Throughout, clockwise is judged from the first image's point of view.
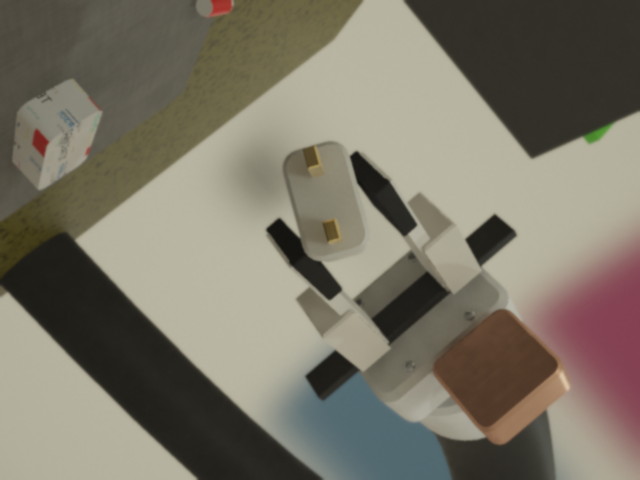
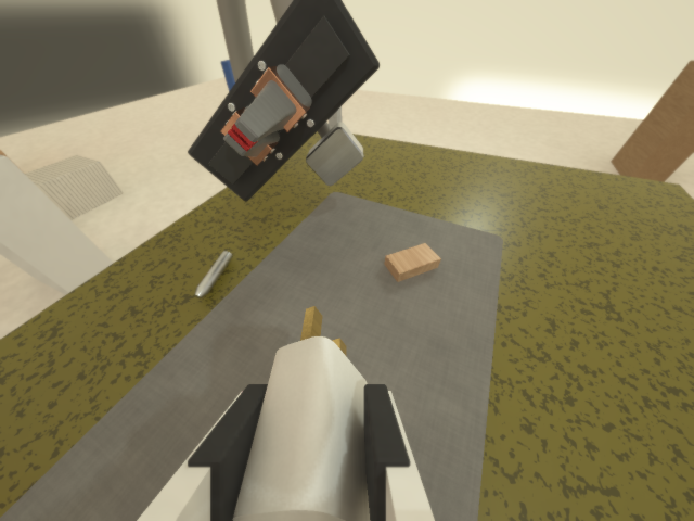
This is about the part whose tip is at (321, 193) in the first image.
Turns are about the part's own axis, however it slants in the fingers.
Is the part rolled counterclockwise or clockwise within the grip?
clockwise
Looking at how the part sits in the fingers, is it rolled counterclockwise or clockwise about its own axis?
clockwise
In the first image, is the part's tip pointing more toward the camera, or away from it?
toward
